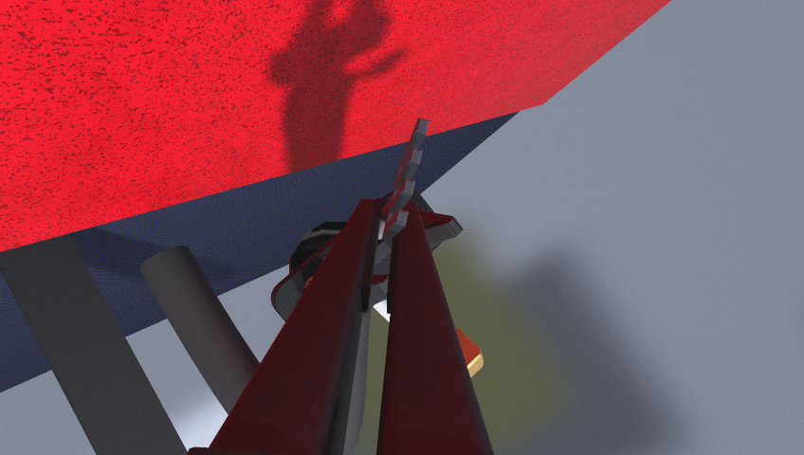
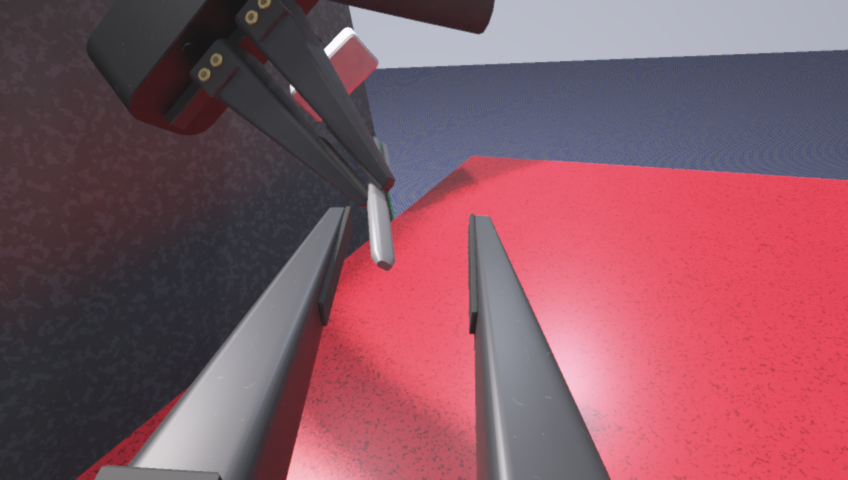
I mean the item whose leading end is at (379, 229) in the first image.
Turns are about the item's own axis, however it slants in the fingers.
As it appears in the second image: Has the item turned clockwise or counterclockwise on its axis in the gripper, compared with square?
Counterclockwise
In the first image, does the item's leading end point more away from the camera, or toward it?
Away
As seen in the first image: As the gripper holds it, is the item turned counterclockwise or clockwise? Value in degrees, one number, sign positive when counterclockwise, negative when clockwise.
-10
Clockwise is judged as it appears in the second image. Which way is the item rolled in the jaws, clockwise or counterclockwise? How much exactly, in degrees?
Counterclockwise, 10°
